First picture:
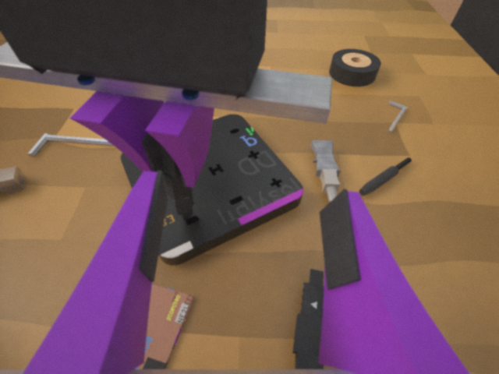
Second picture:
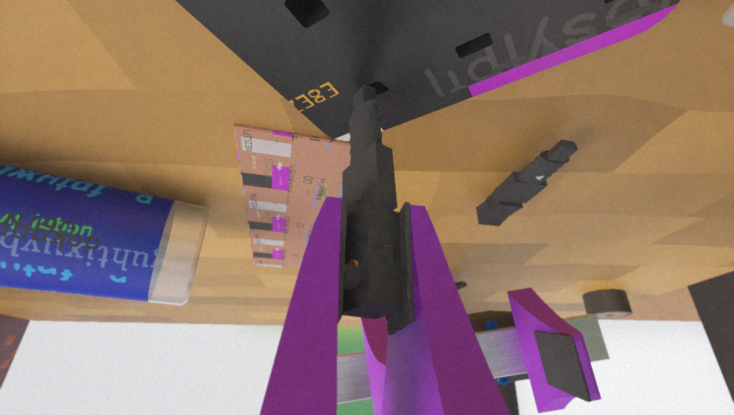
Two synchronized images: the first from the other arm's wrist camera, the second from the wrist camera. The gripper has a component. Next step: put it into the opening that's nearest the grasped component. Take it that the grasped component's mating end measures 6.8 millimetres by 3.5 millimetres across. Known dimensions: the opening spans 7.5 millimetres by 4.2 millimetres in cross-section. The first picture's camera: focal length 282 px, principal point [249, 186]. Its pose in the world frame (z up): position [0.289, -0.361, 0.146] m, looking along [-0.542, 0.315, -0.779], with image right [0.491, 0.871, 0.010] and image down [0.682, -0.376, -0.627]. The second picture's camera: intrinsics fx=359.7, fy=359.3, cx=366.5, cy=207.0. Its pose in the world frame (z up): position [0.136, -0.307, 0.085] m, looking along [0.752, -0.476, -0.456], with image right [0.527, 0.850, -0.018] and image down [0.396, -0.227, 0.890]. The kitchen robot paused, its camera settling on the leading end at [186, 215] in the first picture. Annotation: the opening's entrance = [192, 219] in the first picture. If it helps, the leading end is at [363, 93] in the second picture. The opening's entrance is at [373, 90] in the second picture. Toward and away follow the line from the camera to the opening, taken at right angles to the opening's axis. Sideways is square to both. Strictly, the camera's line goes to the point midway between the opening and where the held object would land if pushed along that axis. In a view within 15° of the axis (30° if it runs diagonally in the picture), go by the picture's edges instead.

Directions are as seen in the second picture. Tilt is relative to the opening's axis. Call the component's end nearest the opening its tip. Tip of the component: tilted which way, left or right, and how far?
3° to the left
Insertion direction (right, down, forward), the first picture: [-0.01, 0.63, 0.78]
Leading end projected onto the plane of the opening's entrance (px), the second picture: [363, 87]
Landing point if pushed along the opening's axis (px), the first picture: [187, 218]
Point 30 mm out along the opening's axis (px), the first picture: [182, 186]
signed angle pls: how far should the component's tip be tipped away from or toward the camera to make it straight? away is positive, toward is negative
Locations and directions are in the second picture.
-2°
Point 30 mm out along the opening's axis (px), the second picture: [372, 183]
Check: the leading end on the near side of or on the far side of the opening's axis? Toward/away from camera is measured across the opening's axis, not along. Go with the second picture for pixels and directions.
Near side
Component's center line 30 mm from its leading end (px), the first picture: [180, 180]
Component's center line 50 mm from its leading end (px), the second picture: [371, 268]
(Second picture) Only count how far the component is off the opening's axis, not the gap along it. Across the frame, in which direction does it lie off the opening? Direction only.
left
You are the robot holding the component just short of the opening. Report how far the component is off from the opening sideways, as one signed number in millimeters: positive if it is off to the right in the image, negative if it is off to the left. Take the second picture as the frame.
-2.8 mm
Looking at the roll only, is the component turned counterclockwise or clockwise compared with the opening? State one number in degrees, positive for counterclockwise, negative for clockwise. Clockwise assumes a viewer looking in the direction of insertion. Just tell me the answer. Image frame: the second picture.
+23
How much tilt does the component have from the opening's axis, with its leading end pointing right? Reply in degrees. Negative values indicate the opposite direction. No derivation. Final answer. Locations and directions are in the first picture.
-4
